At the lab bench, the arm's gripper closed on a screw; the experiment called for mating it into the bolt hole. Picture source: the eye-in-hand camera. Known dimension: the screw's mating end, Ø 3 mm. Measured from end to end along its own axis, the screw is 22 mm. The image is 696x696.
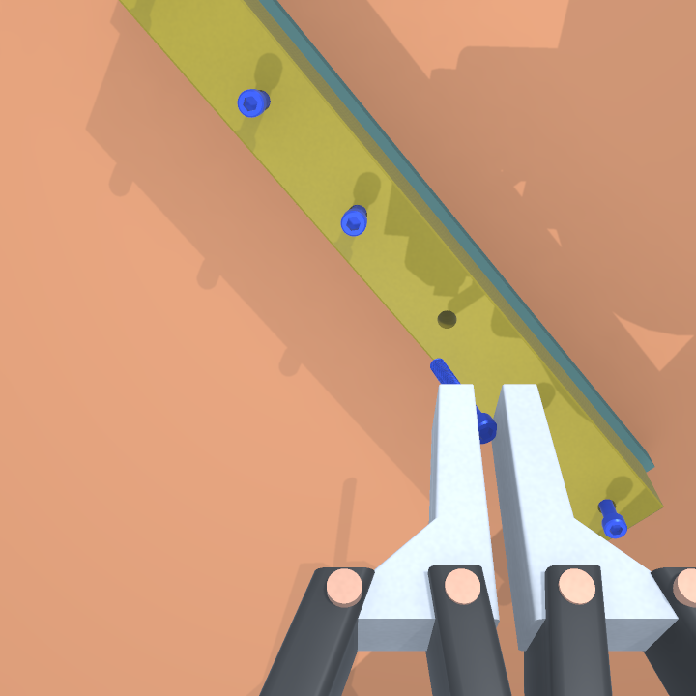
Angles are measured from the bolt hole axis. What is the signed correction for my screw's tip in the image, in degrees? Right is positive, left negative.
20°

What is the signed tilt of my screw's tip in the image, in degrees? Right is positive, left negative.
-20°

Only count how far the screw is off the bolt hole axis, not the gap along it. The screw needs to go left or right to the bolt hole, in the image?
Right

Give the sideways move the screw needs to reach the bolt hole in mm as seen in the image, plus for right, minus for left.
+2.4 mm

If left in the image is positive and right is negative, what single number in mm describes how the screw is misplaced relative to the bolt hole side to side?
+2.4 mm

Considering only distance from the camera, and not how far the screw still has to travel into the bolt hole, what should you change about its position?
Move it closer to the camera

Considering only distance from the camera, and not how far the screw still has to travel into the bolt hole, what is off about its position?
It is too far from the camera

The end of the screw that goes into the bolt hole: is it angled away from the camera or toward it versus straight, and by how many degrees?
Toward the camera, 11°

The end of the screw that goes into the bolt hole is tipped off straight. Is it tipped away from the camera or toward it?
toward

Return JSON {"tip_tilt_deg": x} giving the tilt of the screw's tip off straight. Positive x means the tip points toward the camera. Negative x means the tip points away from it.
{"tip_tilt_deg": 11}
